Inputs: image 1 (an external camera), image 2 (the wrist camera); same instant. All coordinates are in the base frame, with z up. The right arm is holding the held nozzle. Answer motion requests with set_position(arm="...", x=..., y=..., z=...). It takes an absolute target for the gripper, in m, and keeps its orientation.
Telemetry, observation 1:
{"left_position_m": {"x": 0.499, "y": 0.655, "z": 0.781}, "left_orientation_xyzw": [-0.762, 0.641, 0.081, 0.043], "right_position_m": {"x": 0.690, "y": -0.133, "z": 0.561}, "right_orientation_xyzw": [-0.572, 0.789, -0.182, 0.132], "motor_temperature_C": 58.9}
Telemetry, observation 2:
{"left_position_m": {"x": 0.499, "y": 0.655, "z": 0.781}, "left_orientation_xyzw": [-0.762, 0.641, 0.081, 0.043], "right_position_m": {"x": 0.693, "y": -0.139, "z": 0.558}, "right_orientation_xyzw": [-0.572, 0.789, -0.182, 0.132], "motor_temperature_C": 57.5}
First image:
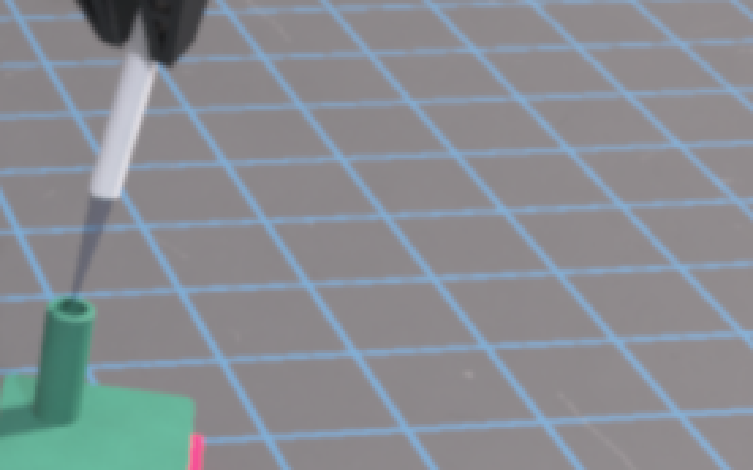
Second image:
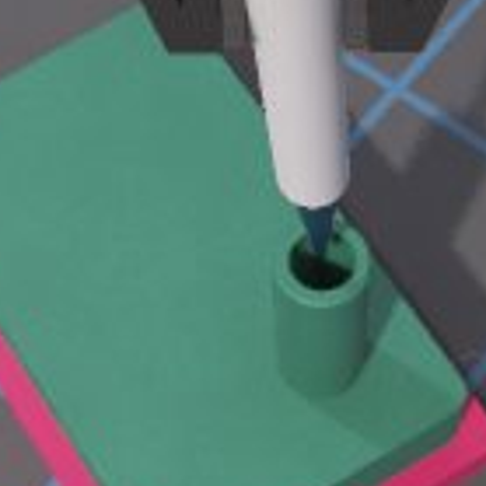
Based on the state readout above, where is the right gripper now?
{"x": 0.693, "y": -0.139, "z": 0.558}

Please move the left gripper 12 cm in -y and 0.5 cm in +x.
set_position(arm="left", x=0.504, y=0.535, z=0.781)

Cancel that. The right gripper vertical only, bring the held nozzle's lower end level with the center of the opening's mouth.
set_position(arm="right", x=0.693, y=-0.139, z=0.556)

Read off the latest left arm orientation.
[-0.762, 0.641, 0.081, 0.043]
